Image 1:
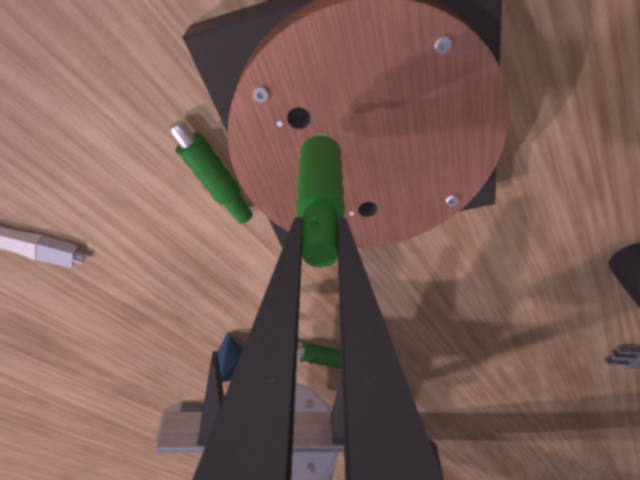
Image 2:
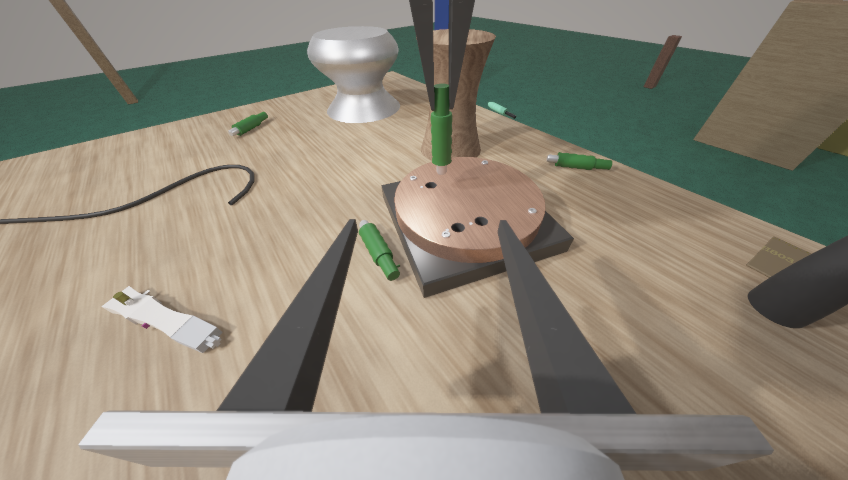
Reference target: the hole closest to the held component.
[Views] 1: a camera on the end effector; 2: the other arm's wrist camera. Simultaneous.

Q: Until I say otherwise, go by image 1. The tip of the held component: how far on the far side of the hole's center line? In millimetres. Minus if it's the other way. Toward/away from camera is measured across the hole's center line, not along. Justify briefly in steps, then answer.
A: Image 1: leading end at (320, 140), hole at (298, 118)
Image 2: leading end at (441, 172), hole at (430, 185)
Let g be the gap along the axis, d the offset away from image 1's camera, and s the offset to the right in image 1
s ≈ 7.7 mm
In image 1 it looks 6.7 mm out along the axis: 0.46 g + 0.88 d - 0.05 s = 6.7
In image 2 it looks 8.4 mm out along the axis: 0.82 g - 0.57 d + 0.03 s = 8.4
Solving: g = 11.4 mm, d = 2.1 mm
So: 2.1
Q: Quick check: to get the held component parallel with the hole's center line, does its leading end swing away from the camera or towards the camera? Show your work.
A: If it were straight, the held component would be seen about 30° from end-on
It's seen about 29° from end-on
Its rear end leans 30 - 29 = 1° towards the camera, so its leading end points away from the camera
So: towards
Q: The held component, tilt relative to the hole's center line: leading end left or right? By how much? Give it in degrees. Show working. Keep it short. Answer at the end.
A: Leading end at (320, 140)
50 mm back along its center line: (320, 239)
If it were straight, that would be at (323, 243)
The difference has a component of 3.8 px left
At about 3.97 px/mm, that's 3.8 / 3.97 = 1.0 mm
Its rear end leans asin(1.0 / 50) = 1° that way, so its leading end points right
So: right, 1 deg
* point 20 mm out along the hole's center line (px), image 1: (297, 148)
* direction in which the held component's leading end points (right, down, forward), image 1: [0.01, -0.67, 0.74]
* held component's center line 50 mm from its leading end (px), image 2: (441, 96)
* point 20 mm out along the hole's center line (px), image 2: (430, 160)
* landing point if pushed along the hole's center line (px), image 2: (441, 186)
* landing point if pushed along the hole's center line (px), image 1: (320, 124)
